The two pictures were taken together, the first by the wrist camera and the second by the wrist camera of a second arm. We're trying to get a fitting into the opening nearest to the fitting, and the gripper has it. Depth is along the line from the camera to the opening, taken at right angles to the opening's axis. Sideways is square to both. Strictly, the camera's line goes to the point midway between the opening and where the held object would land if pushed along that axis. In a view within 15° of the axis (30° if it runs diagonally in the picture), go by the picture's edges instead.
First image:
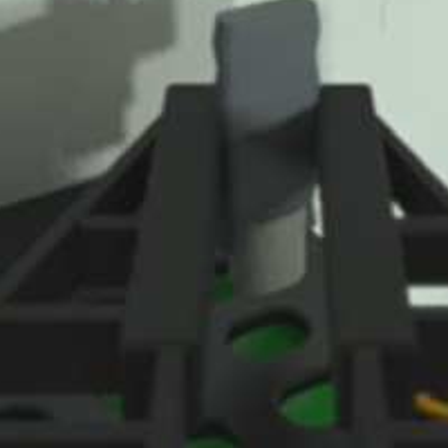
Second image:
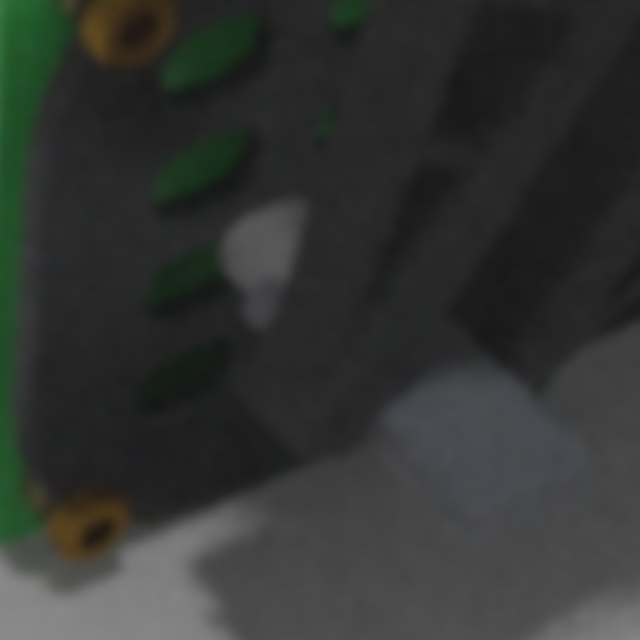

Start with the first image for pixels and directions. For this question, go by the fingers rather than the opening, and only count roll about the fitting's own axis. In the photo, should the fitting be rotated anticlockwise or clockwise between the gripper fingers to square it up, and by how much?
It should be rotated 30.9° clockwise between the fingers.
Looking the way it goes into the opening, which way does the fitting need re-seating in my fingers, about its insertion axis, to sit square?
Clockwise
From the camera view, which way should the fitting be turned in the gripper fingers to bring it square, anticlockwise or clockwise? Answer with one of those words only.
clockwise
